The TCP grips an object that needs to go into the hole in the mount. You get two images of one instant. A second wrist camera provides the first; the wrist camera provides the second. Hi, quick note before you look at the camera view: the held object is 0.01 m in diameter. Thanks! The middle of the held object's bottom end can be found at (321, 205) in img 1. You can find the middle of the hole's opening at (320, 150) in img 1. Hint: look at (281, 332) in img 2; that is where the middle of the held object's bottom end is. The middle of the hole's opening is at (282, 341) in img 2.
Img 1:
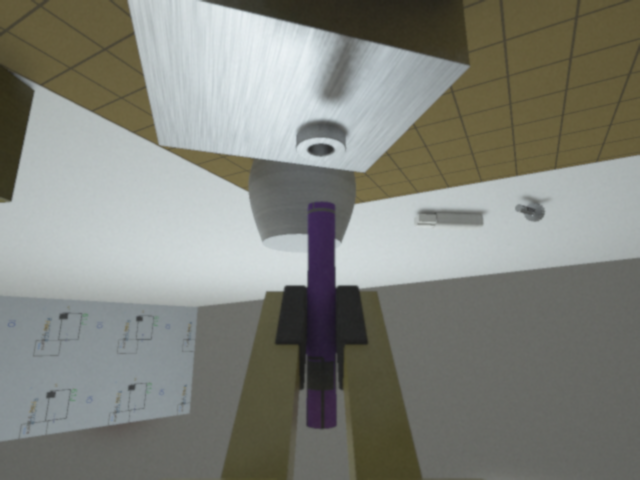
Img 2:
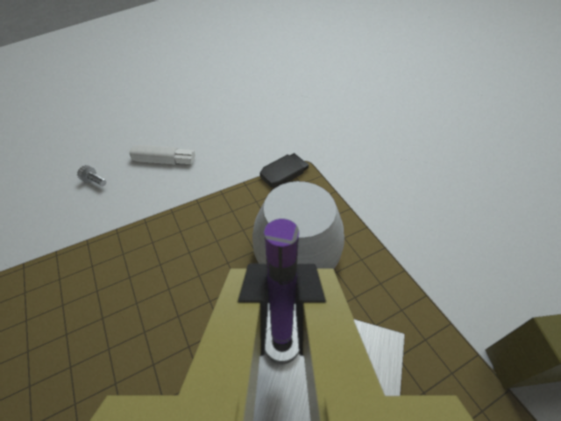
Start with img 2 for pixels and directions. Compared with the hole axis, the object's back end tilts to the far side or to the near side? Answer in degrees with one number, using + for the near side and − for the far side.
-2.0
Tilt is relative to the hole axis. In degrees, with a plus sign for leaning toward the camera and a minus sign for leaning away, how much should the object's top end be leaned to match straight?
+2.0°
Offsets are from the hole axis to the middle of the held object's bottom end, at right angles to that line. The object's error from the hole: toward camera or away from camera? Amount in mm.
Toward camera, 4.1 mm.
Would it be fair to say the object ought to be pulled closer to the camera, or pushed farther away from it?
pushed
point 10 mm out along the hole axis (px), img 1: (320, 174)
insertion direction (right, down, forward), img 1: [0.00, -0.97, 0.24]
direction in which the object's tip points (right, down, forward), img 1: [0.00, -0.98, 0.21]
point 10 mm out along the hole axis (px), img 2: (282, 334)
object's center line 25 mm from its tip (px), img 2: (281, 307)
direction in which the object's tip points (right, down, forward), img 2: [0.00, 0.66, 0.75]
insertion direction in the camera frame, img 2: [0.00, 0.64, 0.77]
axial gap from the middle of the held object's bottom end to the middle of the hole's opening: 24.2 mm
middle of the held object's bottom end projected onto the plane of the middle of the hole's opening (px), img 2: (281, 349)
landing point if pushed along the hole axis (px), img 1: (321, 145)
